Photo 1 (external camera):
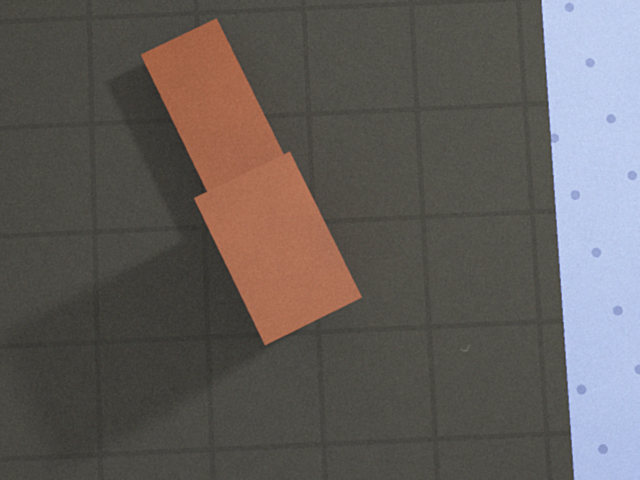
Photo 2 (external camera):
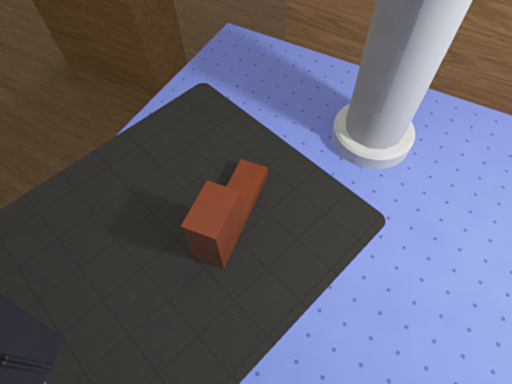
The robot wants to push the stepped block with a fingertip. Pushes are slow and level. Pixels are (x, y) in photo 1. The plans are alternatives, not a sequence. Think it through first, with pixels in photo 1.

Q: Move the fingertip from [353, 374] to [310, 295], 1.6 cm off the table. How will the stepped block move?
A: Center of mass: [267, 219]
The line of the push goes through the center of mass.
That leaves almost no lever to turn it.
Answer: It slides along with almost no turn.

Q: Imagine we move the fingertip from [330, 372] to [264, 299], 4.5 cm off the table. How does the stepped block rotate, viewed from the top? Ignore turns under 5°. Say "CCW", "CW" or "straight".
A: Center of mass: [267, 219]
Looking along the push, its line passes 1.8 cm left of the center of mass.
Pushing on the left turns it clockwise.
Answer: CW
